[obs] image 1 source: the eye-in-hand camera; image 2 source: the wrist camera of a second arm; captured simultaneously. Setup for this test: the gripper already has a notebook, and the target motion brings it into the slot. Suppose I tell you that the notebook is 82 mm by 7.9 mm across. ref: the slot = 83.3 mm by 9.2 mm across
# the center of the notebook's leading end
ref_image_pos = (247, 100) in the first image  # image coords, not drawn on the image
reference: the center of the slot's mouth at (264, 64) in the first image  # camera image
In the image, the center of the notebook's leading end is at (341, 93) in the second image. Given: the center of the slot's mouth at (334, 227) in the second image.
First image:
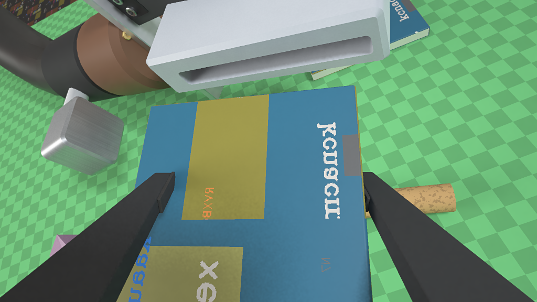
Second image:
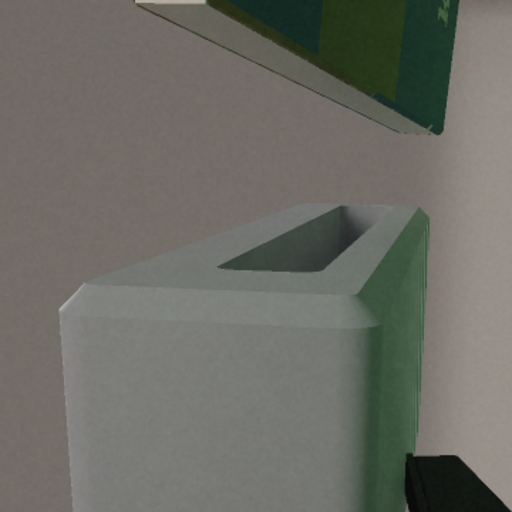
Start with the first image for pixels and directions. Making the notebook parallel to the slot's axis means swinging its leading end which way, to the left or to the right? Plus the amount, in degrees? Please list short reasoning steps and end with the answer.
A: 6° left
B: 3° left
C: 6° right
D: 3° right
Leading end at (247, 100)
50 mm back along its center line: (238, 230)
If it were straight, that would be at (221, 228)
The difference has a component of 16.7 px to the right
At about 3.02 px/mm, that's 16.7 / 3.02 = 5.5 mm
Its rear end leans asin(5.5 / 50) = 6° that way, so its leading end points to the left
Answer: C

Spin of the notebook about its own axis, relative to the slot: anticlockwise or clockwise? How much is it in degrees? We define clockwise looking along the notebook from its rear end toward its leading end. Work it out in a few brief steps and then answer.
Across its leading end, its midline runs from (155, 110) to (355, 90)
Matched to the slot, that would run from (166, 118) to (352, 78)
So it's rolled about 11° clockwise
Answer: 11° clockwise

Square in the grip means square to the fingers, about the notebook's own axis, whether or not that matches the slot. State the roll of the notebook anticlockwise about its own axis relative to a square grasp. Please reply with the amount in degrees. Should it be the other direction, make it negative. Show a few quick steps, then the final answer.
Across its leading end, its midline runs from (155, 110) to (355, 90)
Square in the fingers, that would run from (144, 97) to (351, 104)
So it's rolled about 15° anticlockwise
Answer: +15

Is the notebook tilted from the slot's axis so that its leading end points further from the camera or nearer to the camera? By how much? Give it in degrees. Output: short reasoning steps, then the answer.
If it were straight, the notebook would be seen about 59° from end-on
It's seen about 59° from end-on
Its rear end leans 59 - 59 = 0°
Answer: 0°

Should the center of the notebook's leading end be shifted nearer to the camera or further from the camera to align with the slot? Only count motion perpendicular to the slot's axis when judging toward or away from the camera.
nearer

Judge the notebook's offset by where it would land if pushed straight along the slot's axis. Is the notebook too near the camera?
No
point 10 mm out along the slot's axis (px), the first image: (260, 84)
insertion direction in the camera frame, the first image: [0.14, -0.91, 0.39]
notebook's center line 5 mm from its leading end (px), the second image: (345, 48)
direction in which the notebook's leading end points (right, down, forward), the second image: [-0.09, 0.97, 0.22]
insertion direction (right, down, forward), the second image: [-0.01, 0.96, 0.29]
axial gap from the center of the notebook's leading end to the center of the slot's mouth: 16.0 mm
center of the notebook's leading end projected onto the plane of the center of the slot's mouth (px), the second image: (337, 231)
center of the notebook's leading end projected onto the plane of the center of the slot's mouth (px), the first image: (254, 68)

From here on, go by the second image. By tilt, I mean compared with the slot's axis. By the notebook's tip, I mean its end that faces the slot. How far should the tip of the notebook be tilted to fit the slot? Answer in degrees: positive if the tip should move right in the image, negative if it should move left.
+4°

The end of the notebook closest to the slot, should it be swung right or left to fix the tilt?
It should be swung right.

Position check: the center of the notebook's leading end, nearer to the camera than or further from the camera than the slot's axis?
nearer
